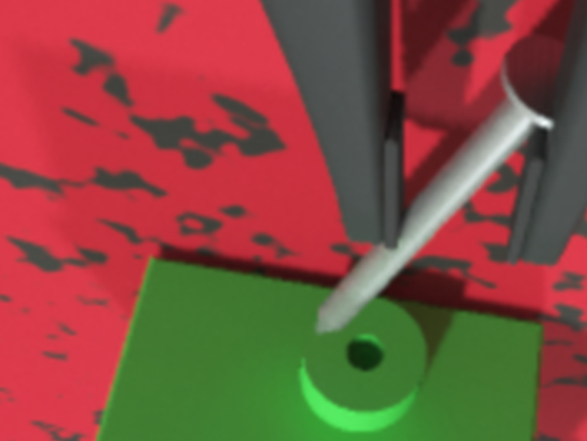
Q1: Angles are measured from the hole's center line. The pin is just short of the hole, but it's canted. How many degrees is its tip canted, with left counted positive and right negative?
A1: +16°
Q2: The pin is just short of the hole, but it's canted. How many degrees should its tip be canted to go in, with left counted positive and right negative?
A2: -16°
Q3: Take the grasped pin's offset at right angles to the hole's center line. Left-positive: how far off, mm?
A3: 7.8 mm
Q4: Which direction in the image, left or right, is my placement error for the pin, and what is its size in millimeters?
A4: Left, 7.8 mm
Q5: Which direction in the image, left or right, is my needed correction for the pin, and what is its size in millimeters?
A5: Right, 7.8 mm
